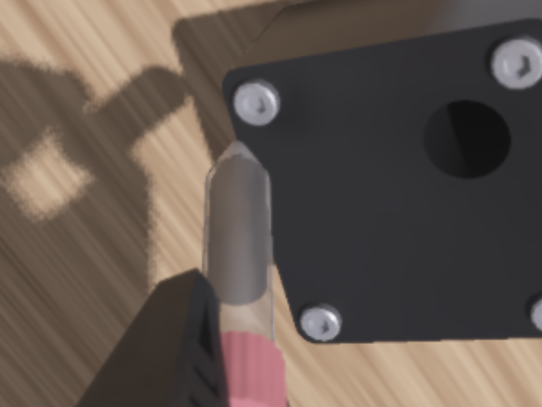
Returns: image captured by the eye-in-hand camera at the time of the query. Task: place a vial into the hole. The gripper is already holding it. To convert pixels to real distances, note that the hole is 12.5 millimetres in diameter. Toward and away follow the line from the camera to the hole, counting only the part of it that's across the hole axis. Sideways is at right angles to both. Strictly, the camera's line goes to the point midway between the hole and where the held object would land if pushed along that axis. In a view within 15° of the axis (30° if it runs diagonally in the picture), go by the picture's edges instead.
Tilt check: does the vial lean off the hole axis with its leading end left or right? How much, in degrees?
Left, 21.1°
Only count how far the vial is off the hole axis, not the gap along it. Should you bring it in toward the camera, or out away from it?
In toward the camera
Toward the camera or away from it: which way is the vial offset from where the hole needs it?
Away
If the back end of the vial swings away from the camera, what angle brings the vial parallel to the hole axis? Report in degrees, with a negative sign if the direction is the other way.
-0.8
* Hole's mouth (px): (466, 140)
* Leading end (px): (237, 147)
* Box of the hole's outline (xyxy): [422, 100, 510, 178]
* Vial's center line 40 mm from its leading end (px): (236, 341)
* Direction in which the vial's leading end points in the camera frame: [0.02, -0.73, 0.68]
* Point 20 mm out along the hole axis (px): (440, 210)
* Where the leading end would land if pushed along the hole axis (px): (248, 132)
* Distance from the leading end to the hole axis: 33.4 mm
